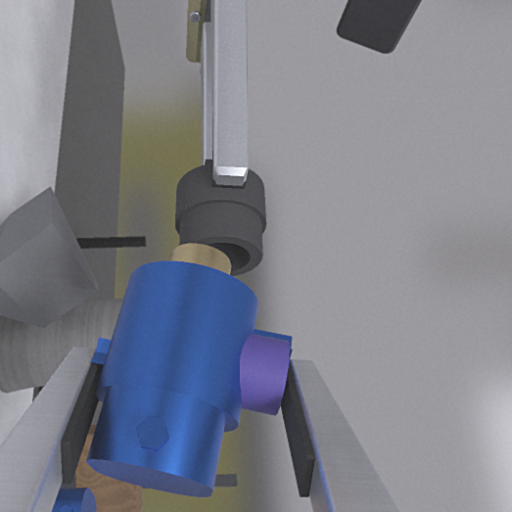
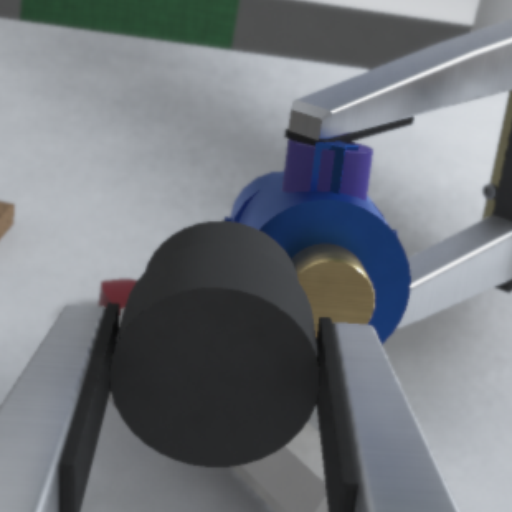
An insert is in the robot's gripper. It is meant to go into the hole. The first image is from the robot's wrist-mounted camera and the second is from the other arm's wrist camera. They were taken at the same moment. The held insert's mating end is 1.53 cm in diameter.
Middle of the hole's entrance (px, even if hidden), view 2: (220, 291)
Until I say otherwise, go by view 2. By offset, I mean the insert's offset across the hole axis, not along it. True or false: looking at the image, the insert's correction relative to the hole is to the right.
False
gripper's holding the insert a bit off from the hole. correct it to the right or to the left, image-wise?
to the left
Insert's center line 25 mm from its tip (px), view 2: (315, 261)
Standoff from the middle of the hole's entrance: 0.011 m
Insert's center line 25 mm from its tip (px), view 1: (179, 354)
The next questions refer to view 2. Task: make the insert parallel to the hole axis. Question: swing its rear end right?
Yes
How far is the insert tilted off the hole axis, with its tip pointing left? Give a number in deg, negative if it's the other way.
-2
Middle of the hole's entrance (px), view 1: (220, 258)
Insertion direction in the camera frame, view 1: [0.02, -0.87, 0.49]
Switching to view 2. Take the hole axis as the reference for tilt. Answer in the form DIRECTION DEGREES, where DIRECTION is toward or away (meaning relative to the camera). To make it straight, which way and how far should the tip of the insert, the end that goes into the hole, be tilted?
away 10
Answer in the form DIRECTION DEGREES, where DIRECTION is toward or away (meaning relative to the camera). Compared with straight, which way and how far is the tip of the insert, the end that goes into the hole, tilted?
toward 10
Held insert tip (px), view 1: (201, 259)
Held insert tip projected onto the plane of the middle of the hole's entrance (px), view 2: (336, 338)
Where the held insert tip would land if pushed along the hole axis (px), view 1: (201, 220)
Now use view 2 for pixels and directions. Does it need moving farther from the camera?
No.
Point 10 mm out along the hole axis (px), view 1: (221, 289)
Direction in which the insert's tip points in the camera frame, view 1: [0.20, -0.86, 0.48]
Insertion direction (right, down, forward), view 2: [-0.02, 0.35, -0.94]
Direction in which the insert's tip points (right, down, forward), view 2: [0.01, 0.17, -0.98]
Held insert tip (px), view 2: (330, 302)
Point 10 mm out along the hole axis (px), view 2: (222, 262)
